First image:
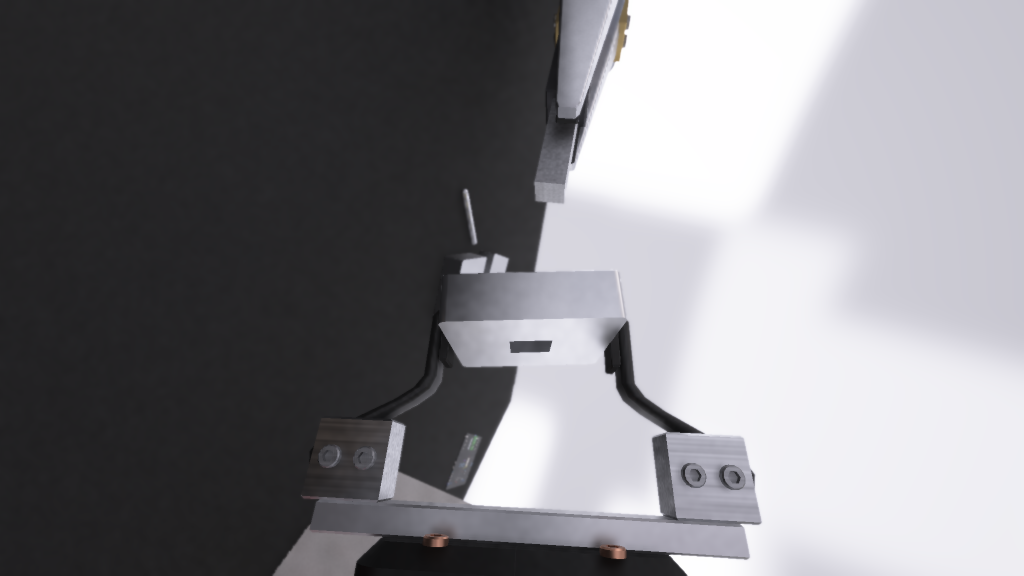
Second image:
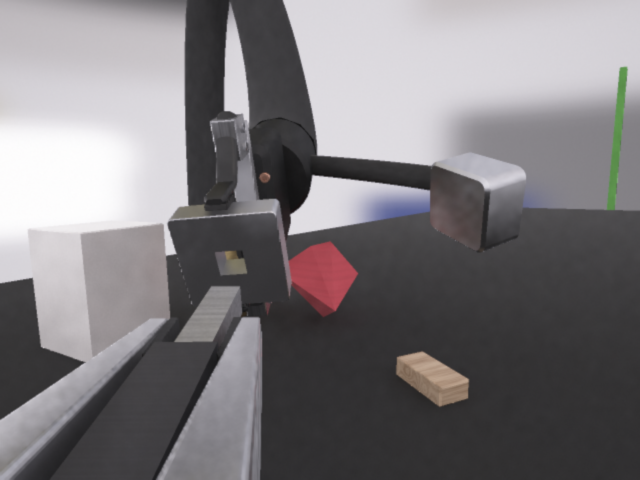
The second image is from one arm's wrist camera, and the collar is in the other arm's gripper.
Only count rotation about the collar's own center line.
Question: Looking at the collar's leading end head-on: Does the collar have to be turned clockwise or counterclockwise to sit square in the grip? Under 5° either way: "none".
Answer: none
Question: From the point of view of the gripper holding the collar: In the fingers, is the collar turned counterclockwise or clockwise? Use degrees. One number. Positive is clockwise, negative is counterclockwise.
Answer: 1
